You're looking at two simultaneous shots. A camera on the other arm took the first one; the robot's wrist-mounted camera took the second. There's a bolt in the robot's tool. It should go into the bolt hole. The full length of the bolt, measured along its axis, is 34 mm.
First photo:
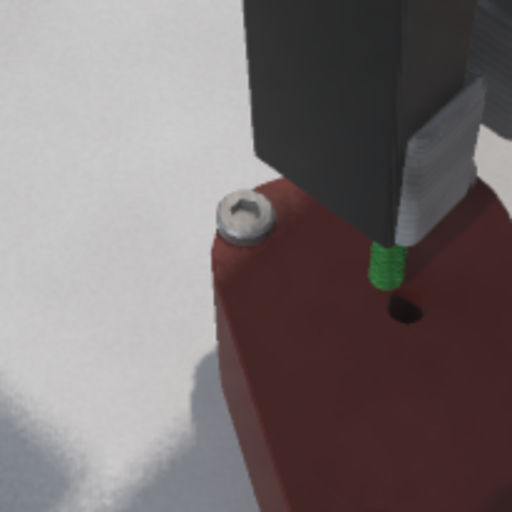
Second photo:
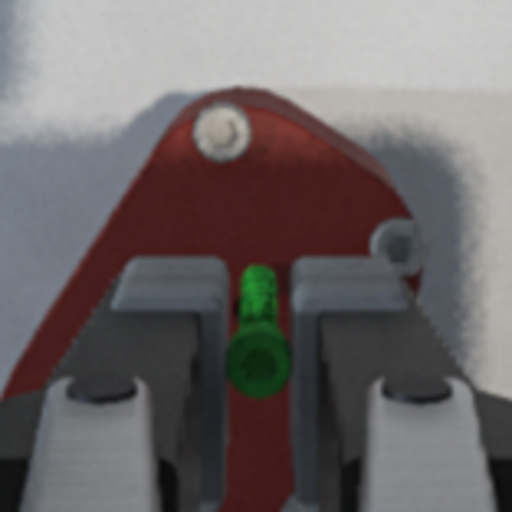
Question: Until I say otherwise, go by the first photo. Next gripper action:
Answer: Move the bolt 2.7 mm right and 2.7 mm toward the camera. Then push it straight in.
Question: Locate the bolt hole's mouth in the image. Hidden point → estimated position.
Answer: (406, 306)
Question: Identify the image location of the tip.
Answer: (386, 276)
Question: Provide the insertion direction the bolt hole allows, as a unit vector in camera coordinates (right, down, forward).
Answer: [-0.06, 0.43, 0.90]
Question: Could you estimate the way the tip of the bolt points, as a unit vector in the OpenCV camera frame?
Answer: [-0.06, 0.43, 0.90]
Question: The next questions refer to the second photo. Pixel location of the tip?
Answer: (259, 281)
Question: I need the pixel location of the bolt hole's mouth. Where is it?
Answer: (252, 310)
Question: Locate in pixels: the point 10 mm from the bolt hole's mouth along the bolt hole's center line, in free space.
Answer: (251, 334)
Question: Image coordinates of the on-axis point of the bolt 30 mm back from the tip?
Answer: (259, 355)
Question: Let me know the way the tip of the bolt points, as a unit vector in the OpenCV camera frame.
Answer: [0.00, 0.00, 1.00]
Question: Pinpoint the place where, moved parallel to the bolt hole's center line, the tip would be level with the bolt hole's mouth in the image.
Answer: (259, 278)
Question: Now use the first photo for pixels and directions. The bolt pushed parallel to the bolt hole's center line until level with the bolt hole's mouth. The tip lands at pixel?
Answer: (385, 283)
